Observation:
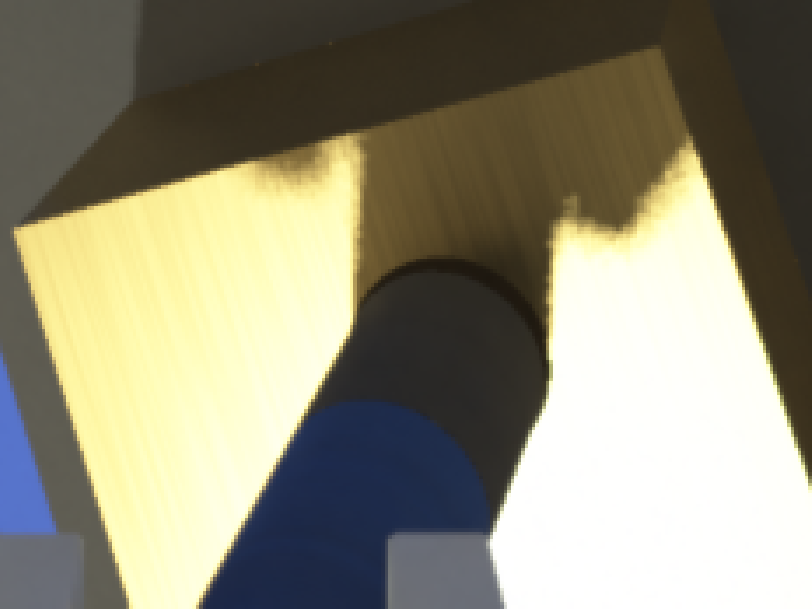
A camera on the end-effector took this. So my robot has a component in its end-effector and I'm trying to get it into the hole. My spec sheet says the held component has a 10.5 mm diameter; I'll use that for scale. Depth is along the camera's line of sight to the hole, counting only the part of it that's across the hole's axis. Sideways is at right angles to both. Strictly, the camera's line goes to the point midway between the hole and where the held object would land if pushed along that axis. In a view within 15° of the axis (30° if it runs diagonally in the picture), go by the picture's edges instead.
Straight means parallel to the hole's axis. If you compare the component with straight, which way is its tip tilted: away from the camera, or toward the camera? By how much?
Toward the camera, 6 degrees

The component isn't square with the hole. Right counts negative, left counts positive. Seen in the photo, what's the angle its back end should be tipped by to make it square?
-2°

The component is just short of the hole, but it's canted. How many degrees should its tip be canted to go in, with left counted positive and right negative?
+2°
